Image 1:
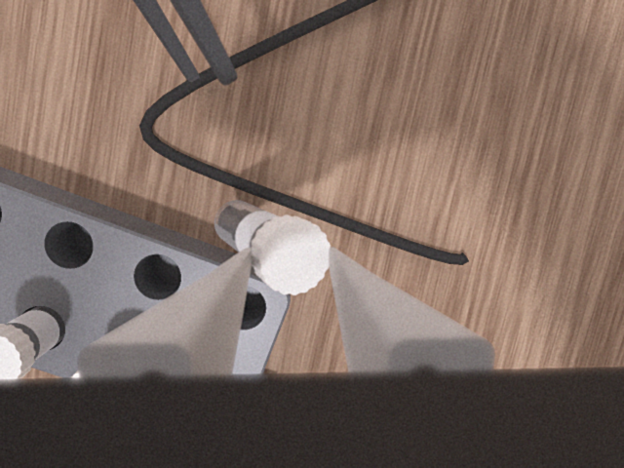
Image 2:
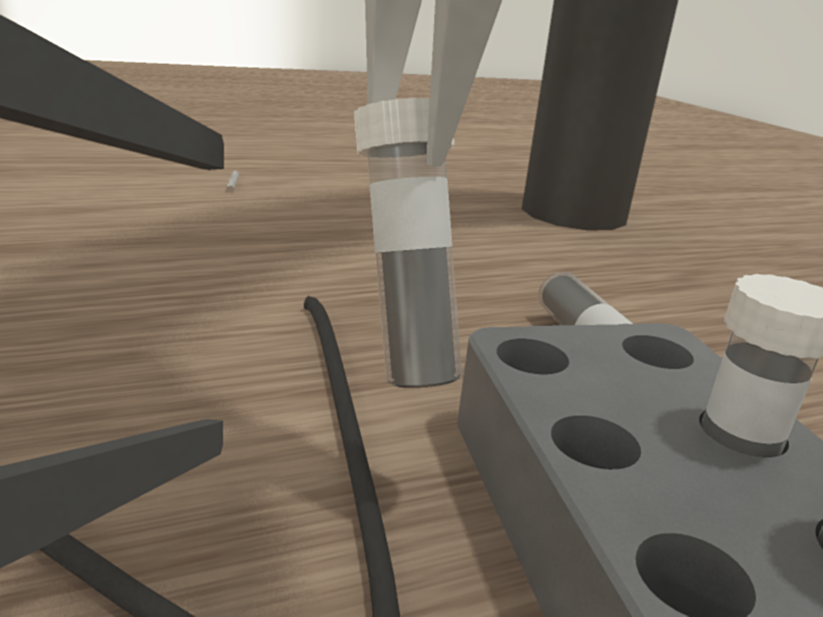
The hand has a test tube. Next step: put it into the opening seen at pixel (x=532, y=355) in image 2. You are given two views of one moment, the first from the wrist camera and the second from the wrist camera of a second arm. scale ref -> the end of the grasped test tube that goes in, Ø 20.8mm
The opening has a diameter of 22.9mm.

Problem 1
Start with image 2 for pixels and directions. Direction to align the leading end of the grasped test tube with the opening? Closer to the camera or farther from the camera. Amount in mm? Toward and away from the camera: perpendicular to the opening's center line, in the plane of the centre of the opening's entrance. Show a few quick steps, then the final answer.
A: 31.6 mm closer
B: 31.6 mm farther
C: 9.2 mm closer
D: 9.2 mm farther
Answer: Image 2: tip at (424, 380), opening at (532, 355)
Image 1: tip at (235, 221), opening at (243, 307)
Let g be the gap along the axis, d the offset away from image 2's camera, and s the offset to the right in image 2
s ≈ -30.1 mm
In image 2 it looks -12.4 mm out along the axis: 0.88 g + 0.47 d + 0.04 s = -12.4
In image 1 it looks -16.4 mm across the axis (right is positive): 0.91 d - 0.41 s = -16.4
Solving: g = 4.1 mm, d = -31.6 mm
So: B
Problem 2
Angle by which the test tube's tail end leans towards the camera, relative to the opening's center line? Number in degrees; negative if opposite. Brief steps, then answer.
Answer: If it were straight, the test tube would be seen about 59° from end-on
It's seen about 79° from end-on
Its tail end leans 79 - 59 = 20° farther from the camera, so its tip points closer to the camera
So: -20
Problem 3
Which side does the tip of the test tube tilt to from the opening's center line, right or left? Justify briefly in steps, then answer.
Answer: Tip at (424, 380)
50 mm back along its center line: (409, 197)
If it were straight, that would be at (443, 205)
The difference has a component of 41.8 px left
At about 3.89 px/mm, that's 41.8 / 3.89 = 10.7 mm
Its tail end leans asin(10.7 / 50) = 12° that way, so its tip points right
So: right
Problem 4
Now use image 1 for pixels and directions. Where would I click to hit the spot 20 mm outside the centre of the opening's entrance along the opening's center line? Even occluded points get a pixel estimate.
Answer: (238, 321)
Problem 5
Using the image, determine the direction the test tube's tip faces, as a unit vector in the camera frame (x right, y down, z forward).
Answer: [-0.42, -0.19, 0.89]
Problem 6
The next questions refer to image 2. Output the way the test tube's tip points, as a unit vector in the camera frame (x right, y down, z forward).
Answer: [0.08, 0.99, 0.08]
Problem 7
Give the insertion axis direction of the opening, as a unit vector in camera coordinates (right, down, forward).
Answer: [-0.09, 0.90, 0.43]
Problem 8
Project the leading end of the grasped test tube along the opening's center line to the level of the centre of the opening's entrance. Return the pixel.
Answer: (423, 392)
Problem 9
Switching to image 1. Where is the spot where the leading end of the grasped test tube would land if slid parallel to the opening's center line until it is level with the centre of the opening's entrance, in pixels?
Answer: (236, 220)
